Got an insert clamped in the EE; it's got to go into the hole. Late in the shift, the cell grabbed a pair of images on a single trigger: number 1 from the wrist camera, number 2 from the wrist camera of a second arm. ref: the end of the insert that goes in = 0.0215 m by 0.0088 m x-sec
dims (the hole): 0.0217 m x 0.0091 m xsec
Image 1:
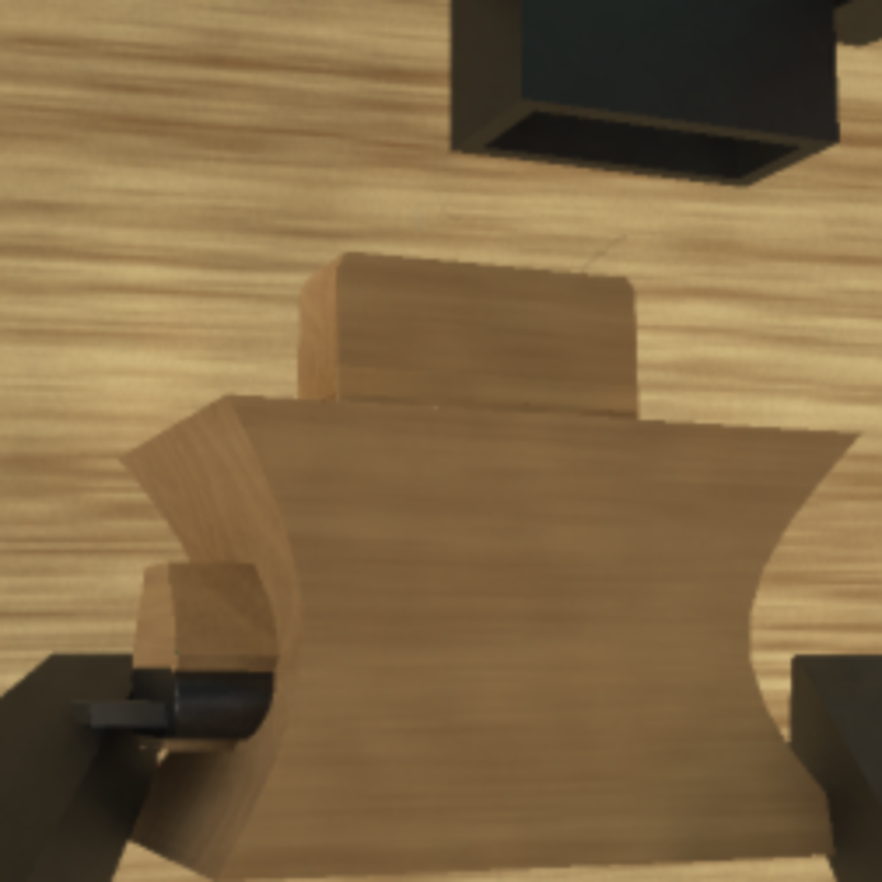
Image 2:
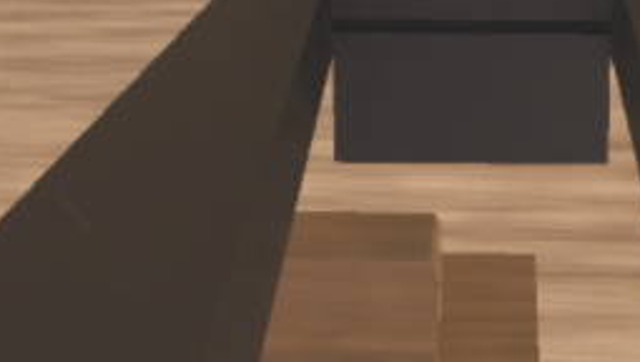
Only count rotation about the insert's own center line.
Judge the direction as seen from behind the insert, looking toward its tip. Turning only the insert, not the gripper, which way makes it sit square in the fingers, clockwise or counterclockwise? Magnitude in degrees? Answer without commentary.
counterclockwise, 23 degrees
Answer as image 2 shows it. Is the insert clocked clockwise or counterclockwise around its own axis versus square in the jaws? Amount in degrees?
counterclockwise, 23 degrees
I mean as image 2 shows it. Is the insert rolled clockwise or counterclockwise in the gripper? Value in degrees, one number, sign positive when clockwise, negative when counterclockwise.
-23
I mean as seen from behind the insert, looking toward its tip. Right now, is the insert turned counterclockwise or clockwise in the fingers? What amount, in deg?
clockwise, 23 degrees
